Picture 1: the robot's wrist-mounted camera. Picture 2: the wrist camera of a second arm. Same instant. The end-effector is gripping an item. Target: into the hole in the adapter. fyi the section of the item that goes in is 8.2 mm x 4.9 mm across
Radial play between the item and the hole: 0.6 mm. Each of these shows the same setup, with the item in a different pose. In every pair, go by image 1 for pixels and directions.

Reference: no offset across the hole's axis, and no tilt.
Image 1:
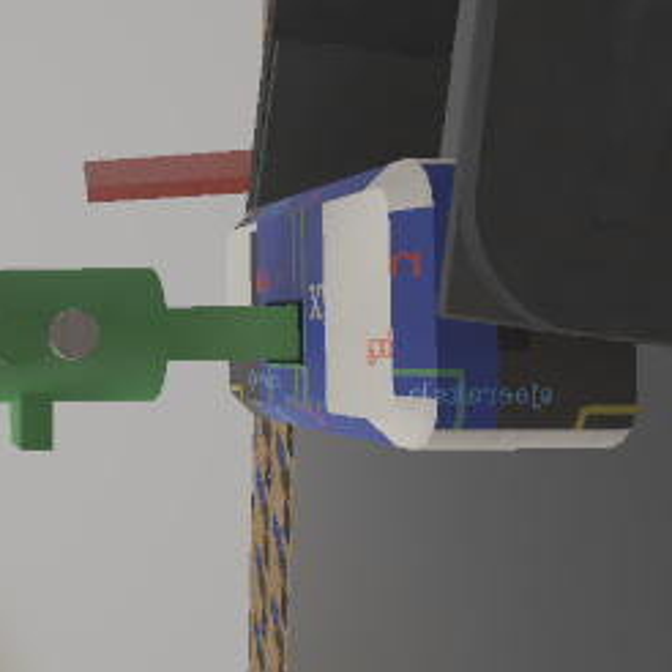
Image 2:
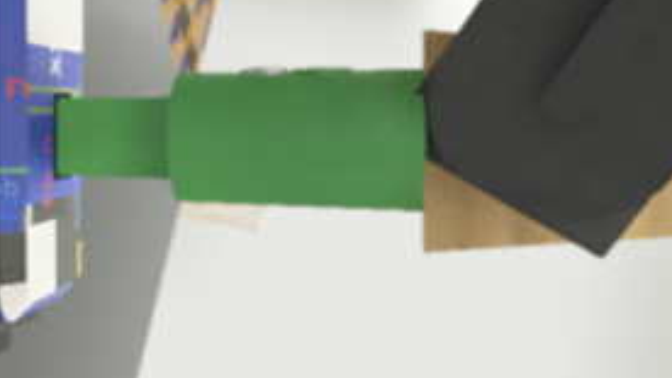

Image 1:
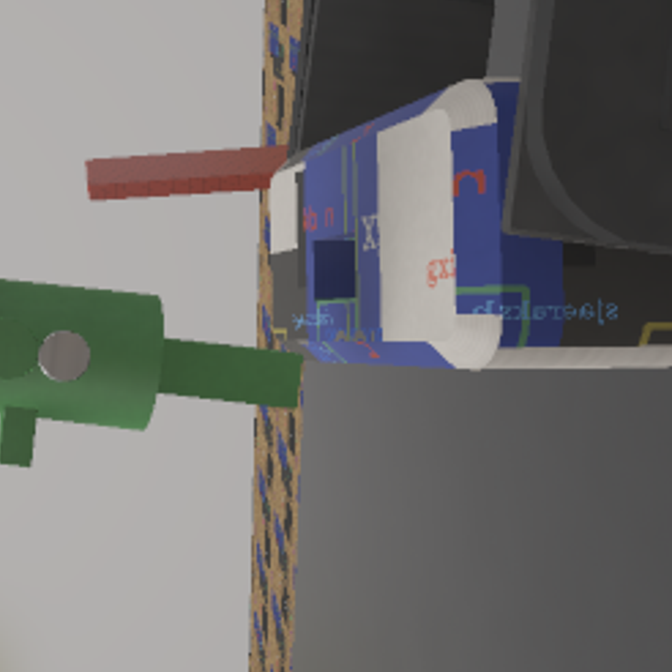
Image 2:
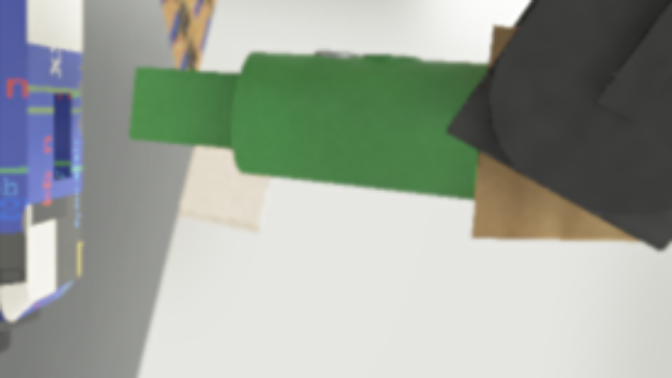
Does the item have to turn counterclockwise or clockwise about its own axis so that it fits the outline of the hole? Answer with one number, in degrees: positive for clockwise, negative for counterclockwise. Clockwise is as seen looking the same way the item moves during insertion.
-2.1
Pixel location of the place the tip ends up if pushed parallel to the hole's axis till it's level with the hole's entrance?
[352, 378]

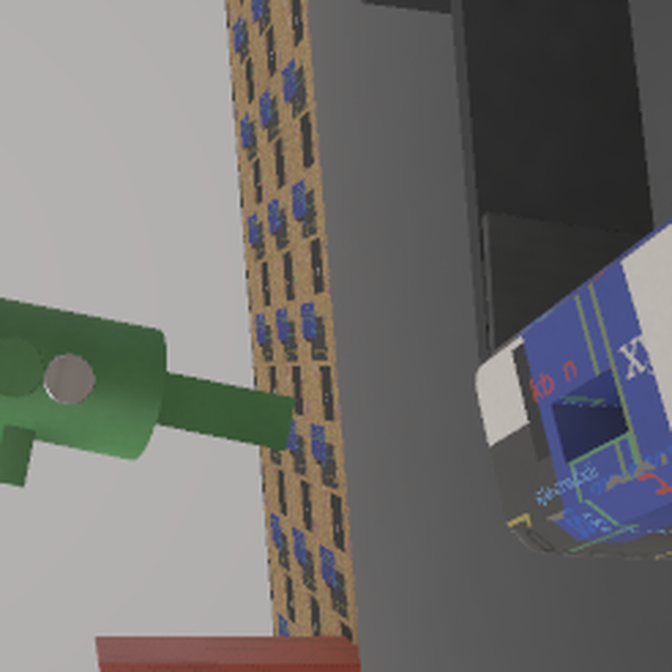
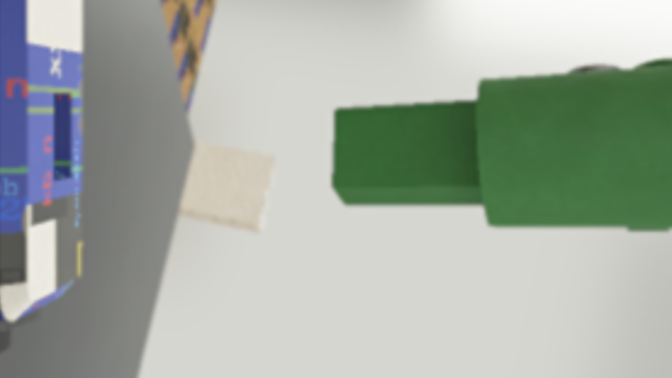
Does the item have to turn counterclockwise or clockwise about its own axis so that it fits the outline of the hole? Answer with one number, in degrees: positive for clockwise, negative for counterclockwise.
-24.1
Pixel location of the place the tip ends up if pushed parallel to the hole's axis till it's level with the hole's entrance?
[578, 433]

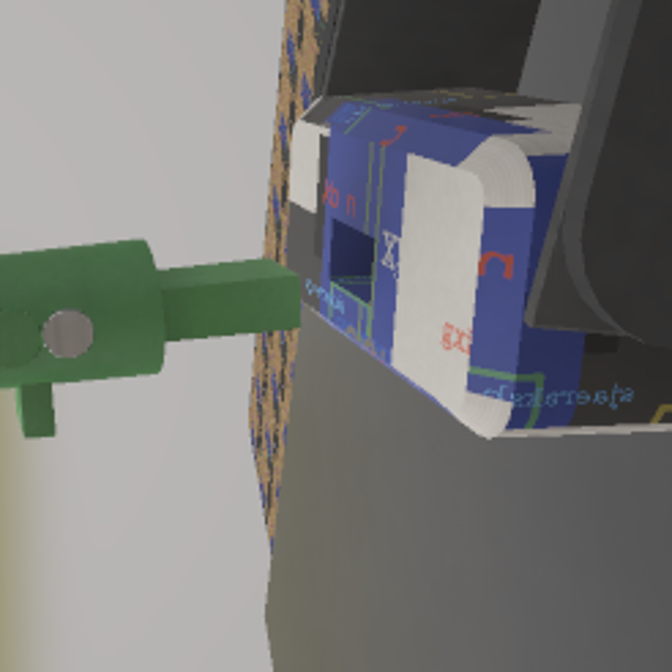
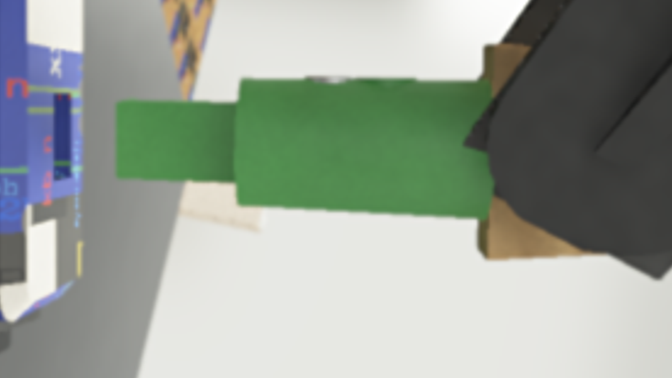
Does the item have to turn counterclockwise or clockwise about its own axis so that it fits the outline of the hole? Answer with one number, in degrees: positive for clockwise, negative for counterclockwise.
2.7
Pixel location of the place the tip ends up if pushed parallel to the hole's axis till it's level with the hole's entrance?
[347, 288]

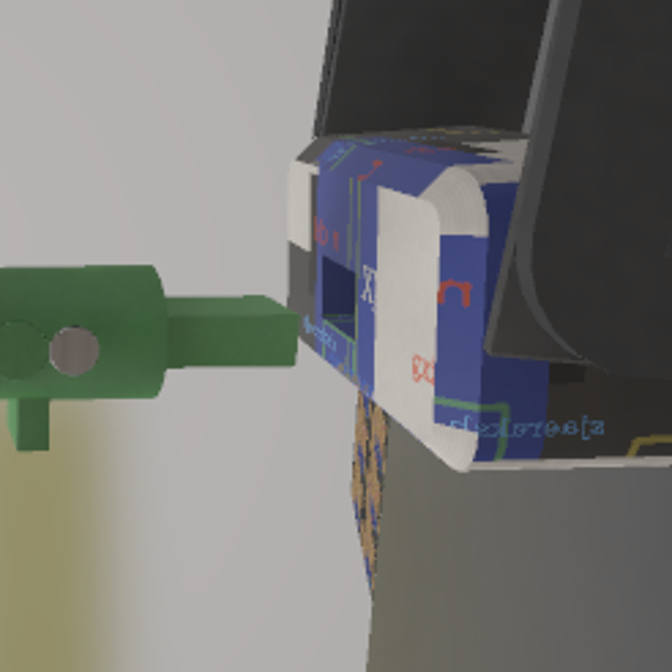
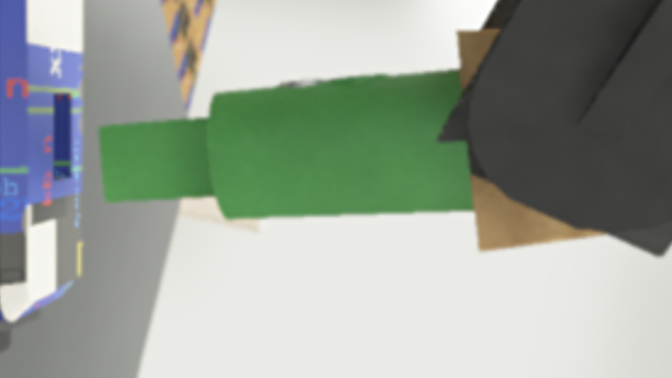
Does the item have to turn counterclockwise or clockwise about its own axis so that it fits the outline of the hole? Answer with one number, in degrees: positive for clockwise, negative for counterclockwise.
-0.3
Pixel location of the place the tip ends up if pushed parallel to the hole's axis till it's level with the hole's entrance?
[327, 327]

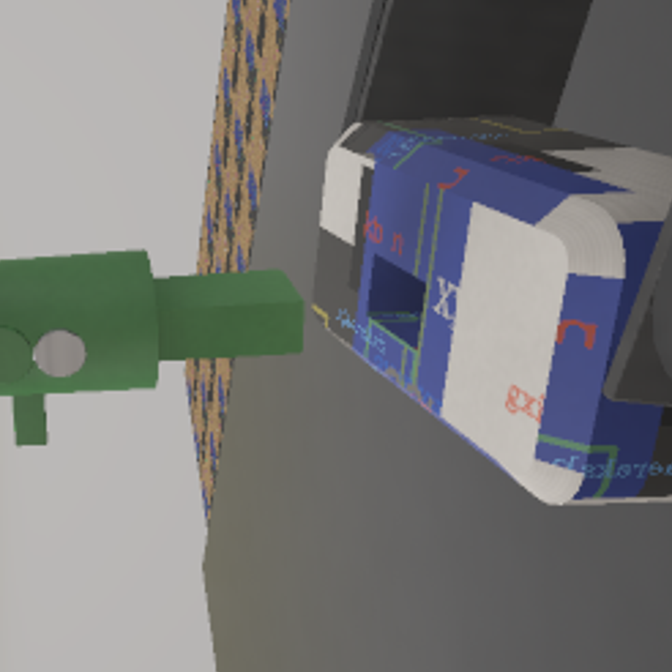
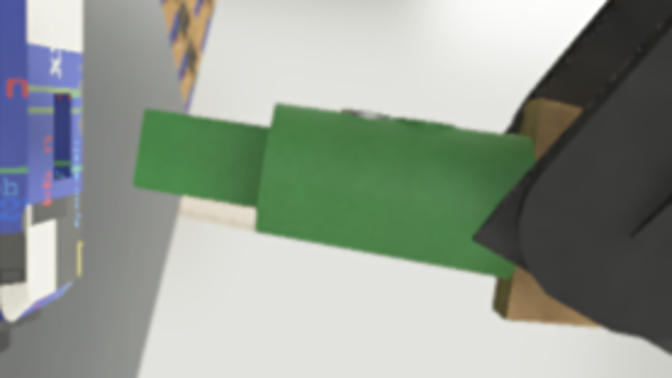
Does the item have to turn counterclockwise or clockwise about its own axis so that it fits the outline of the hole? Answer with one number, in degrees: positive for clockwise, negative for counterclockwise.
-2.3
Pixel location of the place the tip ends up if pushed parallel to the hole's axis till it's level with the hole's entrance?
[387, 306]
